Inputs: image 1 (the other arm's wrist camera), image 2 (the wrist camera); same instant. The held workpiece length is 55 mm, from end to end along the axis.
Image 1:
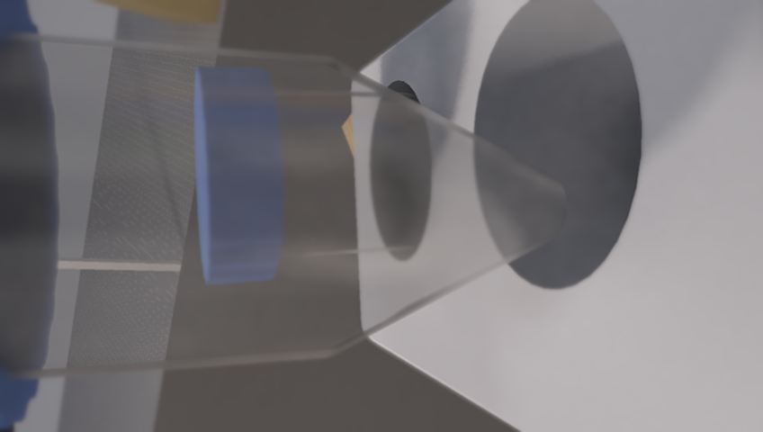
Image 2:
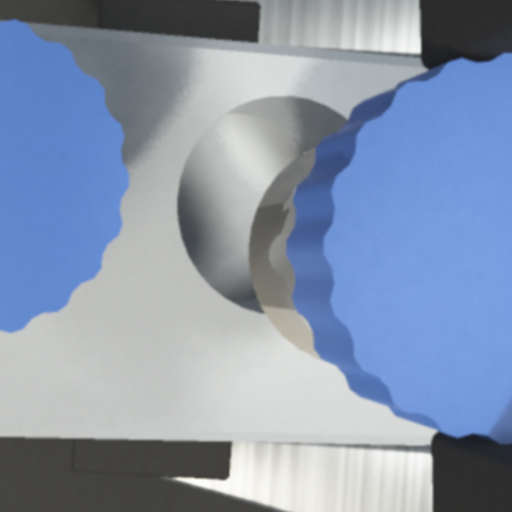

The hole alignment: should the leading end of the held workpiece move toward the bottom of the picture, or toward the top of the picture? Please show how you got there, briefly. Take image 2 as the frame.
Tip at (292, 254), hole at (284, 206)
Gap along the axis ≈ 0.3 mm
Pushed straight in, it lands at (291, 254)
Its miss has a component of 48.3 px toward the bottom of the picture
Scale that way ≈ 7.56 px/mm
Offset = 48.3 / 7.56 = 6.4 mm
Answer: Up
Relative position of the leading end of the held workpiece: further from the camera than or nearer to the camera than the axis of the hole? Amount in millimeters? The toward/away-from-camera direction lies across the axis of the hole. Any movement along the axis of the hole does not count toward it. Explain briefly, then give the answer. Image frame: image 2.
Image 2: tip at (292, 254), hole at (284, 206)
Image 1: tip at (547, 207), hole at (539, 143)
Let g be the gap along the axis, d the offset away from image 2's camera, and s the offset downward in image 2
s ≈ 6.4 mm
In image 2 it looks 0.8 mm out along the axis: 0.31 g + 0.95 d - 0.07 s = 0.8
In image 1 it looks -0.9 mm out along the axis: 0.84 g - 0.53 d - 0.07 s = -0.9
Solving: g = 0.2 mm, d = 1.2 mm
Answer: Further, 1.2 mm
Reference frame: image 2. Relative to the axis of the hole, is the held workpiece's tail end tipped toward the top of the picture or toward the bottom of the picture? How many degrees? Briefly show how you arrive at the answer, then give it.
Tip at (292, 254)
50 mm back along its center line: (480, 249)
If it were straight, that would be at (479, 274)
The difference has a component of 24.7 px toward the top of the picture
At about 11.72 px/mm, that's 24.7 / 11.72 = 2.1 mm
Its tail end leans asin(2.1 / 50) = 2° that way, so its tip points toward the bottom of the picture
Answer: Up, 2 deg
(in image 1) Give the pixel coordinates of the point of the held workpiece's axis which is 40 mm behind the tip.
(101, 206)
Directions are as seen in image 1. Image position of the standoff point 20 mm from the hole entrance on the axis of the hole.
(345, 145)
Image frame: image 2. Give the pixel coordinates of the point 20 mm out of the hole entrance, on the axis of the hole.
(339, 203)
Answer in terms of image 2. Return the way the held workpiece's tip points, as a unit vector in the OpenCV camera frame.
[-0.17, 0.00, 0.99]
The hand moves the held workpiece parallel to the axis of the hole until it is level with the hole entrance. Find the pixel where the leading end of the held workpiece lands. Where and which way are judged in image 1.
(550, 207)
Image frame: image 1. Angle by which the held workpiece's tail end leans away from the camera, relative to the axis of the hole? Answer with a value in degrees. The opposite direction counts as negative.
0
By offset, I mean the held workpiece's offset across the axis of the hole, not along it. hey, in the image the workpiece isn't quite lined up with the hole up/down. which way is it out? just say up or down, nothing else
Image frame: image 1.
down
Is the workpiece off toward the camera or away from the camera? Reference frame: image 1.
toward the camera
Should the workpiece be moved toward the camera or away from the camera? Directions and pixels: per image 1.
away from the camera
